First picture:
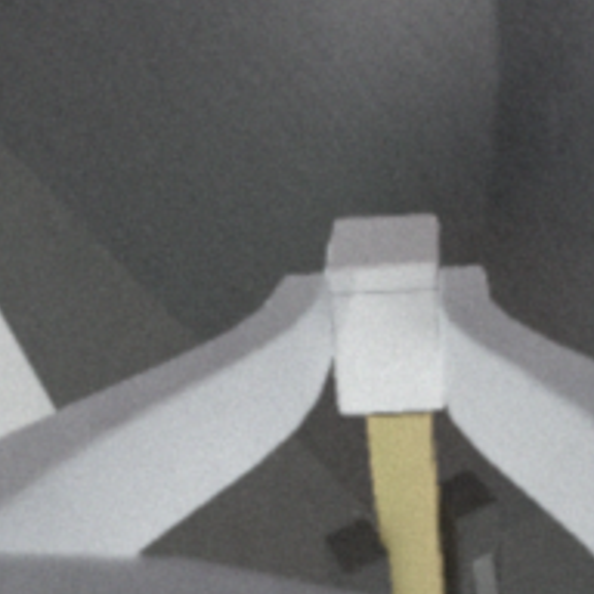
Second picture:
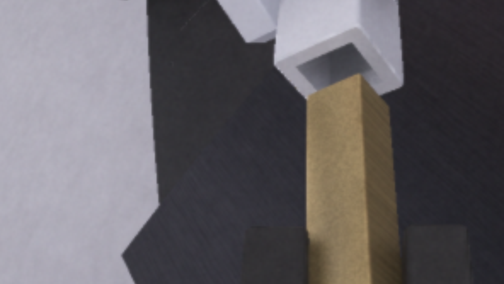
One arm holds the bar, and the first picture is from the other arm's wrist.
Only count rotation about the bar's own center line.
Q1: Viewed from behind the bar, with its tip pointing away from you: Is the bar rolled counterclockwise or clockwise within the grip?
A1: Counterclockwise

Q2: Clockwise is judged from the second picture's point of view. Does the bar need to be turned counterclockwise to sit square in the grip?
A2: No

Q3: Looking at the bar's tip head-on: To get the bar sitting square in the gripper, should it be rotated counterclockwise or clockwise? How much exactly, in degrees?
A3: Counterclockwise, 30.2 deg

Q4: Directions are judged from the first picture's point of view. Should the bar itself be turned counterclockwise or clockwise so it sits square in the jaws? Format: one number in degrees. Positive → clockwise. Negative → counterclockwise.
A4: -30.2

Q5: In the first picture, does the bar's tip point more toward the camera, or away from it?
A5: Toward
